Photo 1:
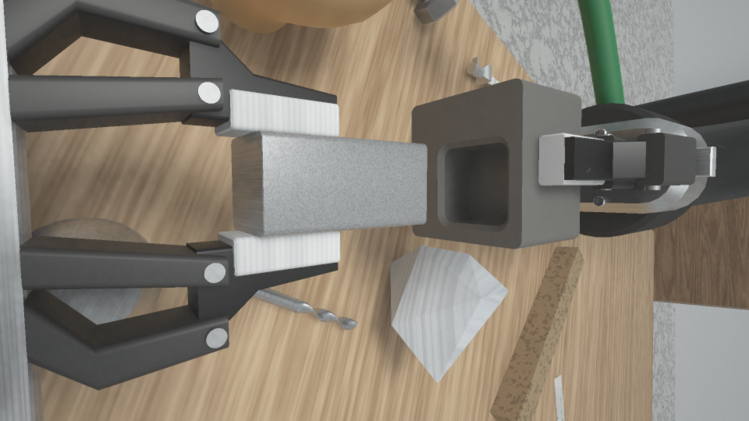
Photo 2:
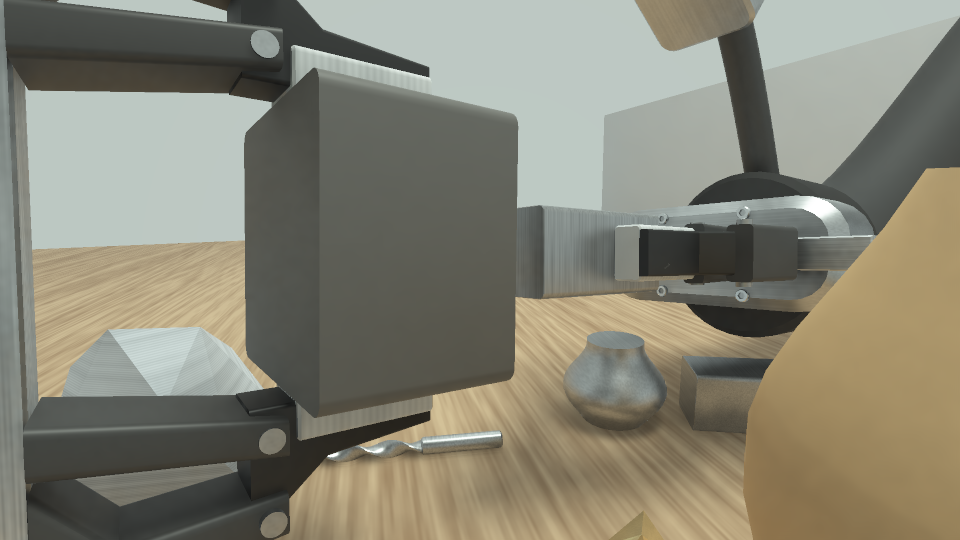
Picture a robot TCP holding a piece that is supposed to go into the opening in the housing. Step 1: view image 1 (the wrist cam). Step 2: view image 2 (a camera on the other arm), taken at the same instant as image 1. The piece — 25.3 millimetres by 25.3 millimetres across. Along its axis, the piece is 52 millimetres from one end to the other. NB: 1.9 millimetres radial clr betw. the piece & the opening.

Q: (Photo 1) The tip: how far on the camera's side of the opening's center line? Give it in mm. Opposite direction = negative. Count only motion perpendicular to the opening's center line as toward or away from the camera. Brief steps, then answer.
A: Photo 1: tip at [401, 184], opening at [469, 185]
Photo 2: tip at [513, 252], opening at [428, 226]
Let g be the gap along the axis, d the offset away from photo 1's camera, and s the offset downward in photo 1
s ≈ -0.3 mm
In photo 1 it looks 22.6 mm out along the axis: 0.64 g + 0.77 d = 22.6
In photo 2 it looks 24.4 mm out along the axis: 0.87 g + 0.04 d - 0.5 s = 24.4
Solving: g = 27.6 mm, d = 6.4 mm
=> -6.4

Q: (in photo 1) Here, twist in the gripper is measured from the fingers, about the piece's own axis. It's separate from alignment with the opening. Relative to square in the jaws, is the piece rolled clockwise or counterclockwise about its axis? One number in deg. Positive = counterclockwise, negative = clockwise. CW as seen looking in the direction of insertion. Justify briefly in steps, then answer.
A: Across its tip, its midline runs from [400, 221] to [401, 146]
Square in the fingers, that would run from [400, 221] to [401, 146]
So it's rolled about 0°
=> 0

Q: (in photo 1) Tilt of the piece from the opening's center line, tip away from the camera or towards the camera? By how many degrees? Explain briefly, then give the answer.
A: If it were straight, the piece would be seen about 50° from end-on
It's seen about 50° from end-on
Its rear end leans 50 - 50 = 0°
=> 0°

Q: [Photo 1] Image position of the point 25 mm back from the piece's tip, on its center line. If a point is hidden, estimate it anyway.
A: [337, 184]

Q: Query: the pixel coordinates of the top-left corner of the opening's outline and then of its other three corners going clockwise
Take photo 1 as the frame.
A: [441, 149], [504, 140], [503, 227], [441, 221]

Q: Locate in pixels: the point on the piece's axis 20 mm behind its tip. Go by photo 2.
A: [562, 253]

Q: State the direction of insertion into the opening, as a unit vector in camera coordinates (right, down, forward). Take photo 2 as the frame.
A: [-0.81, 0.01, -0.59]

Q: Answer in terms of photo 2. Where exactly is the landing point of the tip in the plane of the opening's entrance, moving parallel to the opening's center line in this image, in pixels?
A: [428, 251]

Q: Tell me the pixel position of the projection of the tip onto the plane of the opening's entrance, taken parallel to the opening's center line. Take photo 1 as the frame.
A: [456, 184]
